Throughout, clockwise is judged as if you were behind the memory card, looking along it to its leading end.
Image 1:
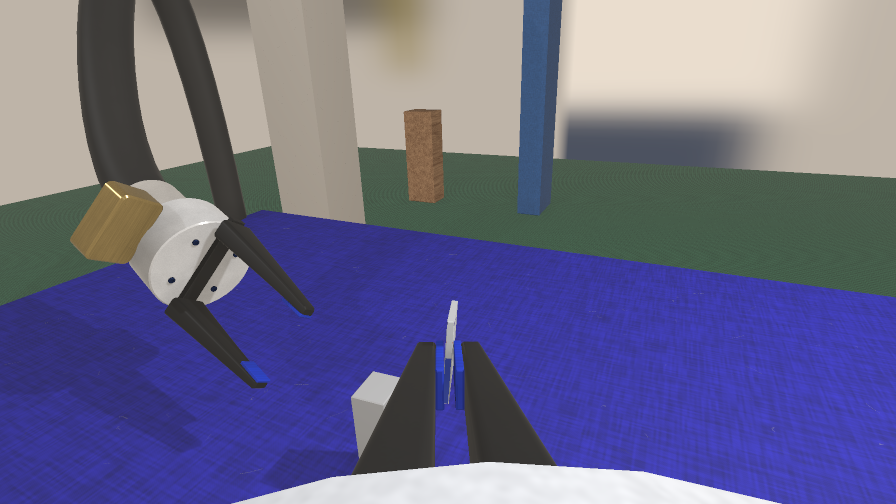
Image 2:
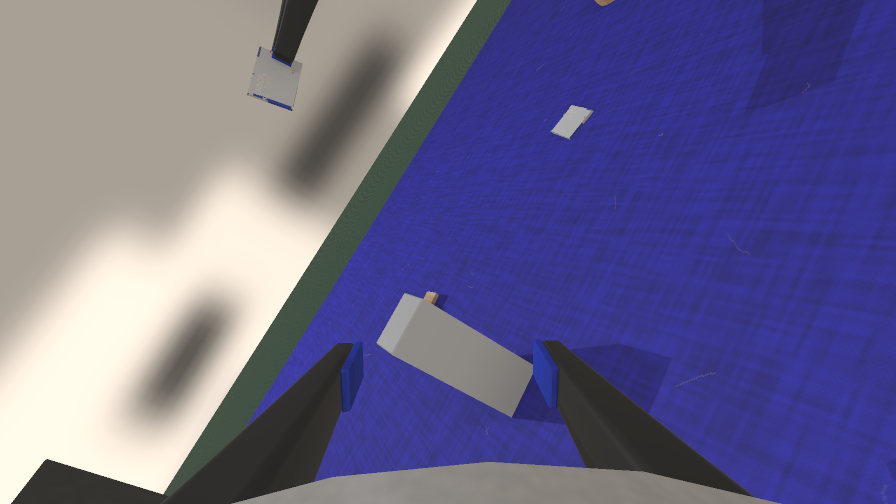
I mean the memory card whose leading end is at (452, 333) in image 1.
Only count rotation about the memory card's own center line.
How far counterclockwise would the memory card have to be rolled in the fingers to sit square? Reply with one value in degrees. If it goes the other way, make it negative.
4
